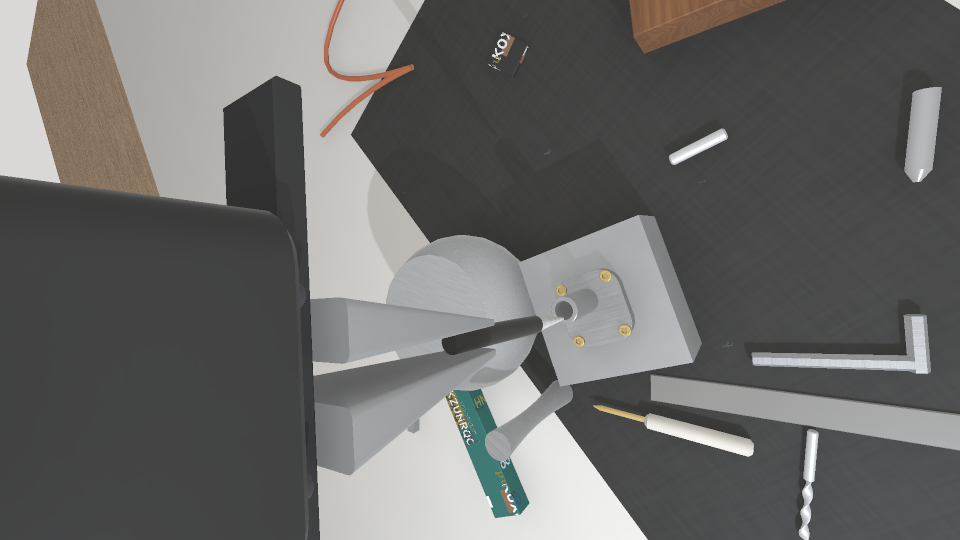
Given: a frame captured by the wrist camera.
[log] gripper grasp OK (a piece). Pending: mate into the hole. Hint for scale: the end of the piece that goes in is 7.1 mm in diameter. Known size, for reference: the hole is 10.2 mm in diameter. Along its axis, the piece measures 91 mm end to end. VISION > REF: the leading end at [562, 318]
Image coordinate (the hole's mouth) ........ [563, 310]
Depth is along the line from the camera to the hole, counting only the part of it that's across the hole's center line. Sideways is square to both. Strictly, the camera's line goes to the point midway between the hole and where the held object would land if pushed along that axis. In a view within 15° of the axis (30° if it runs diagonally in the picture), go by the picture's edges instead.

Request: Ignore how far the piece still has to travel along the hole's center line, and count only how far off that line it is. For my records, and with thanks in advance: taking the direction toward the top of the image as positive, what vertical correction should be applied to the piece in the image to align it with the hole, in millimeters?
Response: +3.4 mm
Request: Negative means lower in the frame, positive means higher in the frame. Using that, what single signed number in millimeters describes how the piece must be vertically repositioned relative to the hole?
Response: +3.4 mm
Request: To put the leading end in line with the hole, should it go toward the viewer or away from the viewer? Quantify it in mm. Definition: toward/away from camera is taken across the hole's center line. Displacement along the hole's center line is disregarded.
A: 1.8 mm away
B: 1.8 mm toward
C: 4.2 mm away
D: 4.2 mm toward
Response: A
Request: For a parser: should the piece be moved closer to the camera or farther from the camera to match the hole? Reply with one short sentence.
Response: It should be moved farther from the camera.
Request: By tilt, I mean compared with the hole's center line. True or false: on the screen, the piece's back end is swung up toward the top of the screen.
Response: True
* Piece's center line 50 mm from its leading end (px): [513, 329]
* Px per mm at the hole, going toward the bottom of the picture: 1.9
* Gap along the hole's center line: 9.2 mm
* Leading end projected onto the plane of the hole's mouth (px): [569, 315]
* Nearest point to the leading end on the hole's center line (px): [556, 313]
